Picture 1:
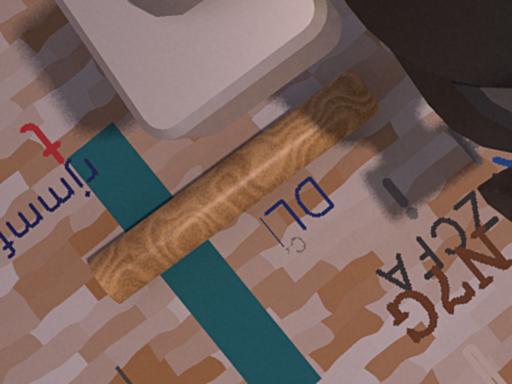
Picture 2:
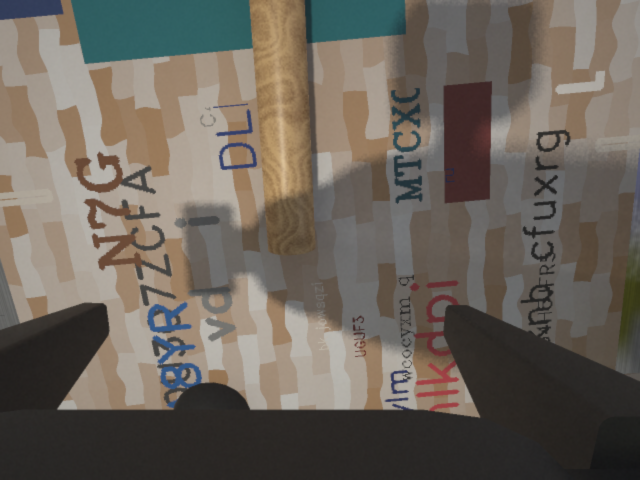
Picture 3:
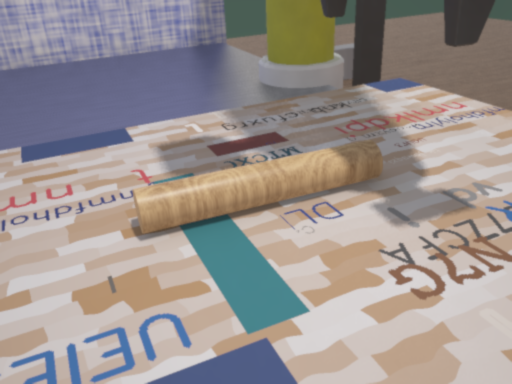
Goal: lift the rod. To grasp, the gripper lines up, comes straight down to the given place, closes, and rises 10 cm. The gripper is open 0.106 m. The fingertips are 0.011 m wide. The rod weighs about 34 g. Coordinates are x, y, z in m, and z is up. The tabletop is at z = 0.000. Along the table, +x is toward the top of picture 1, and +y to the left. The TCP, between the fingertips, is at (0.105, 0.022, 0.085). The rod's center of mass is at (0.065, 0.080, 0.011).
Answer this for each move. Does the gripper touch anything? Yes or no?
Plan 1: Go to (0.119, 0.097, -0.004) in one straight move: Yes
